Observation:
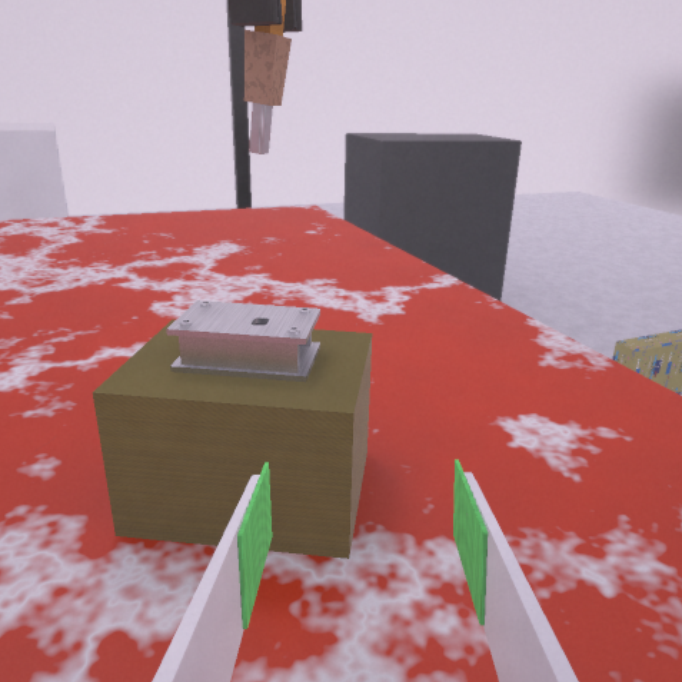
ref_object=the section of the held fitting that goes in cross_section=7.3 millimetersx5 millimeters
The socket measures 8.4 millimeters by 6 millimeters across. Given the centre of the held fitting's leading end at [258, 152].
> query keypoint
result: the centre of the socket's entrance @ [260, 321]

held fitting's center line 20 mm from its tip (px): [264, 87]
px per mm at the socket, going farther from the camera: 0.9
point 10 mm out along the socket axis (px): [259, 296]
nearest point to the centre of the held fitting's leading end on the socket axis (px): [254, 149]
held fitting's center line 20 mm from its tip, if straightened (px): [256, 86]
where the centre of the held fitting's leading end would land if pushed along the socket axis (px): [264, 331]
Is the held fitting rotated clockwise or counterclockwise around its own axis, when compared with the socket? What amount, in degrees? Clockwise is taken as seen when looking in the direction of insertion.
Hard to tell from this view: probably between 35 degrees clockwise and 5 degrees clockwise. A closer look or another angle would help.
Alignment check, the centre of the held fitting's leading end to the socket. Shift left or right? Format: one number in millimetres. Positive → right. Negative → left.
-2
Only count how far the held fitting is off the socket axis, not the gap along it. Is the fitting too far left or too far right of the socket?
right
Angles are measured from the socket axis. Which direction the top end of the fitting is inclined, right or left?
It is inclined to the right.
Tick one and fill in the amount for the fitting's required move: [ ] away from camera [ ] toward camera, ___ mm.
Away from camera, 11 mm
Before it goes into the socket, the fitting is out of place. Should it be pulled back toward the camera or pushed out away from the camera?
Pushed out
